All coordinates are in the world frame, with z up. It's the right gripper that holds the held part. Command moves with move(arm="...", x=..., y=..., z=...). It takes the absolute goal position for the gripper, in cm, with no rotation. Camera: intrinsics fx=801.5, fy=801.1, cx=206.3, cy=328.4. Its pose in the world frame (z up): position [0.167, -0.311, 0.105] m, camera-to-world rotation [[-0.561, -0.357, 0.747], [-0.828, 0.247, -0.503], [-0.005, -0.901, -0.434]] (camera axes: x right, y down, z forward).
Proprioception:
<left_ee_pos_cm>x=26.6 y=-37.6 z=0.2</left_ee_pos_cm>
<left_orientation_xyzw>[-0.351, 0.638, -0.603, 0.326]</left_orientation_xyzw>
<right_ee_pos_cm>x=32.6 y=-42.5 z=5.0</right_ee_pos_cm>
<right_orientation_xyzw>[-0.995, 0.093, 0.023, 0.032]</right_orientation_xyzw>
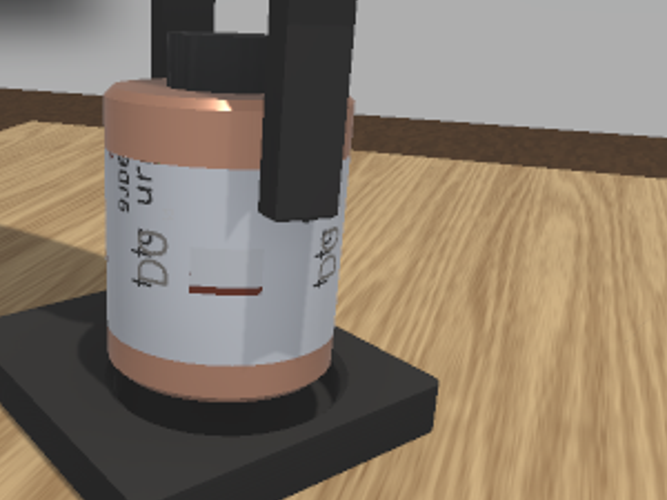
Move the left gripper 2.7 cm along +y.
move(arm="left", x=26.6, y=-34.9, z=0.2)
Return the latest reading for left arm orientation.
[-0.351, 0.638, -0.603, 0.326]
